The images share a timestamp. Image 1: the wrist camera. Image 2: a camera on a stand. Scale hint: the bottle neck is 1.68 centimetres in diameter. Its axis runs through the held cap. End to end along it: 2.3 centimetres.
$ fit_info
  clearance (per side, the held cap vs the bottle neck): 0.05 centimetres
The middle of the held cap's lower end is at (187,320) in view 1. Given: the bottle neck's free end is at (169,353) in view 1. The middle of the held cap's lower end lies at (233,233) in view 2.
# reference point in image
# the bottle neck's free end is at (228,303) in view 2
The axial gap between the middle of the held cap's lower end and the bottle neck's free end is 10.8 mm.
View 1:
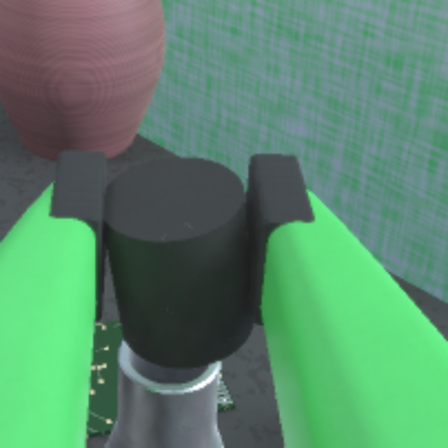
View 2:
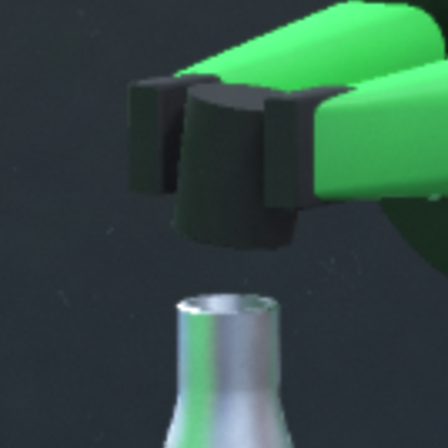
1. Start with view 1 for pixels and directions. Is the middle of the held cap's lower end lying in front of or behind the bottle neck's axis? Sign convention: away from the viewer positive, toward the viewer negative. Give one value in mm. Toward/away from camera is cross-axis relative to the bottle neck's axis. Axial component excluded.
-4.0
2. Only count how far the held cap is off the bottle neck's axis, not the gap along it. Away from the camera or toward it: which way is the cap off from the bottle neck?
toward
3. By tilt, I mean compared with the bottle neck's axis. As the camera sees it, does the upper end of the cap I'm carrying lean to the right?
No
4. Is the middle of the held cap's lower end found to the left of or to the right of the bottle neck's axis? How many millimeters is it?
2.6 mm right
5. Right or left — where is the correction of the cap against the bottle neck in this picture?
Left
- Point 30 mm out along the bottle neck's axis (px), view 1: (176,199)
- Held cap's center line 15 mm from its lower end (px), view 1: (177,241)
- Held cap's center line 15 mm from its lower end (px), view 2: (243,144)
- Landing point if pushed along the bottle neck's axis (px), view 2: (233,298)
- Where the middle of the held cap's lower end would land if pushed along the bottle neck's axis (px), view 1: (184,372)
